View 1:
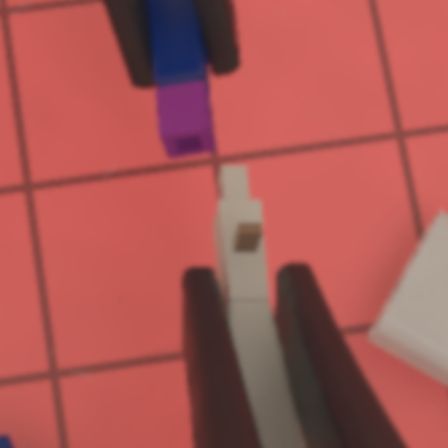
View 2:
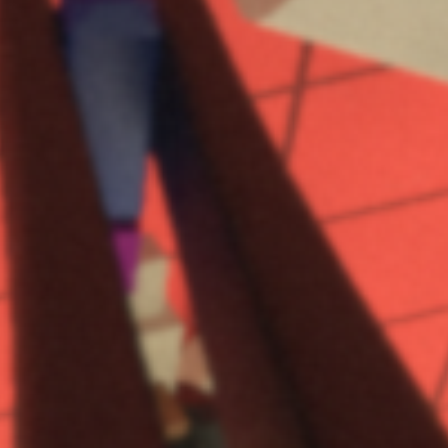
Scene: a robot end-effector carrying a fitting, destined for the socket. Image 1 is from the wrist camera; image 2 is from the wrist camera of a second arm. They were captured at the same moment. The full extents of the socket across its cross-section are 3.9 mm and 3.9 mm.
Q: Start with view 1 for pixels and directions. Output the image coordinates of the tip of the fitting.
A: (232, 171)

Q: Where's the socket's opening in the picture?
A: (188, 144)

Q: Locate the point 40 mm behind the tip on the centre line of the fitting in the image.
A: (257, 427)

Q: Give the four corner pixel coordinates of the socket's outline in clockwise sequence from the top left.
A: (172, 139), (199, 135), (203, 148), (177, 153)

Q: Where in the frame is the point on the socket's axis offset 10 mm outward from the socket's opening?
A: (194, 204)

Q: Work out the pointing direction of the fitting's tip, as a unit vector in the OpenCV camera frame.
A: [-0.05, -0.88, 0.48]

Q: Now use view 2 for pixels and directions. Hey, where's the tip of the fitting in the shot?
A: (141, 249)

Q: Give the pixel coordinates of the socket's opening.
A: (88, 267)

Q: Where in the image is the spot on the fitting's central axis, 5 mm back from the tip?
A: (137, 289)

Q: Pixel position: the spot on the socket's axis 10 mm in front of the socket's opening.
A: (82, 345)

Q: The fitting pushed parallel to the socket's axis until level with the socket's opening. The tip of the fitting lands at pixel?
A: (144, 226)

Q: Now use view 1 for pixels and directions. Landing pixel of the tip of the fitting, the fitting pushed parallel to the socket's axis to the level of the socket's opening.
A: (230, 154)

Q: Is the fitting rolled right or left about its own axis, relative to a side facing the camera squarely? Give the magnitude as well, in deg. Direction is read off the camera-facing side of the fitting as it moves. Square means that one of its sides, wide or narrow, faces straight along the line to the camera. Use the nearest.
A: Unclear from this view: probably between 19.0 degrees left and 29.0 degrees right. I'd look again from closer, or from another side.

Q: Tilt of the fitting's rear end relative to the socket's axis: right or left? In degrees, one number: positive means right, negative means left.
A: -0.5

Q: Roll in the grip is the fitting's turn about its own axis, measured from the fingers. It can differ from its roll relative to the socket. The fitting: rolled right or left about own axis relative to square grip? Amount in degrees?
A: Hard to tell from this view: probably between 19.0 degrees left and 14.0 degrees right. A closer look or another angle would help.

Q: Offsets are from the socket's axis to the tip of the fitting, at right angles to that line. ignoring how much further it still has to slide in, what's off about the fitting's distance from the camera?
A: it's too far

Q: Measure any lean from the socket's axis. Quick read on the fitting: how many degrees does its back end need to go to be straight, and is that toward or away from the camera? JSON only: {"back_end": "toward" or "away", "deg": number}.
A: {"back_end": "away", "deg": 1.6}

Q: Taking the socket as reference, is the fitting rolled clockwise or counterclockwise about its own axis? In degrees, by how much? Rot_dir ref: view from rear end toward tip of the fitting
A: Unclear from this view: somewhere between 43.0 degrees clockwise and 10.0 degrees clockwise. I'd look again from closer, or from another side.
